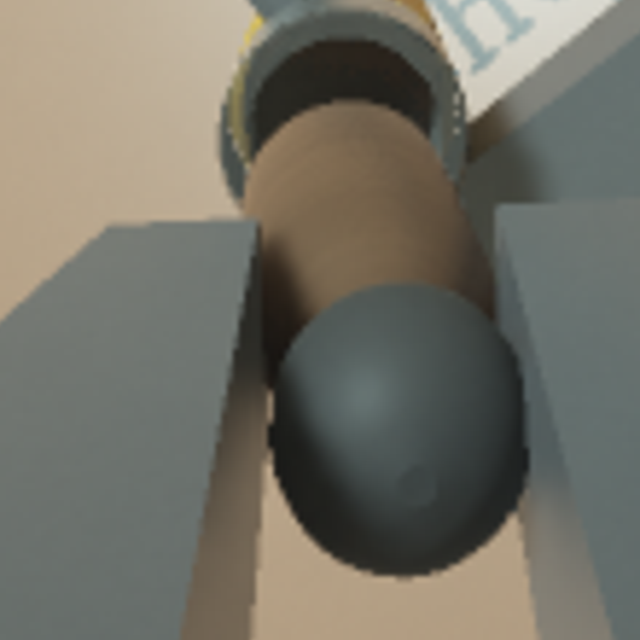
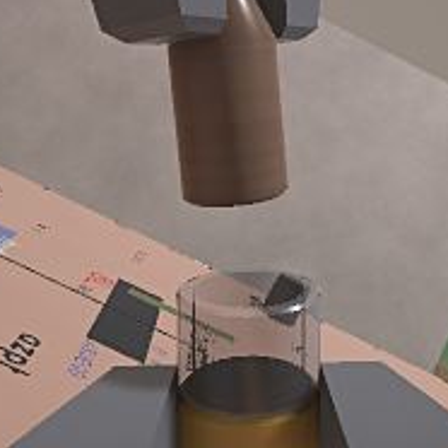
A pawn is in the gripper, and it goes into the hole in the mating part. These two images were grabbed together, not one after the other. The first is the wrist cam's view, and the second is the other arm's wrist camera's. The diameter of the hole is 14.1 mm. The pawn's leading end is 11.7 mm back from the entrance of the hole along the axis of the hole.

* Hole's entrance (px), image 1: [344, 137]
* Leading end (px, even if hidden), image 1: [346, 205]
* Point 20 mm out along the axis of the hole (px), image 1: [345, 207]
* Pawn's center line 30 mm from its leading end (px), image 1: [394, 397]
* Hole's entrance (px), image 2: [248, 288]
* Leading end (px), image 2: [236, 195]
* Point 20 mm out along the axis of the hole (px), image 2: [247, 130]
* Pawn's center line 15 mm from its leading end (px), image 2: [224, 77]
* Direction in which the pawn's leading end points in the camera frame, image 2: [0.09, 0.99, 0.08]
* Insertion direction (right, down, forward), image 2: [0.00, 1.00, 0.06]
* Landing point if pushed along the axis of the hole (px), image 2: [236, 285]
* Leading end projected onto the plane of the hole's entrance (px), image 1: [345, 164]

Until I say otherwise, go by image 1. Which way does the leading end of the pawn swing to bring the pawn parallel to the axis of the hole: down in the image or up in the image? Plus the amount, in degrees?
Down, 3°

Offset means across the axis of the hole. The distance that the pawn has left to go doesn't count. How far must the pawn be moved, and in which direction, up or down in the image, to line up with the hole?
2 mm up

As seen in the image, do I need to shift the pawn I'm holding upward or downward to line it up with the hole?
upward
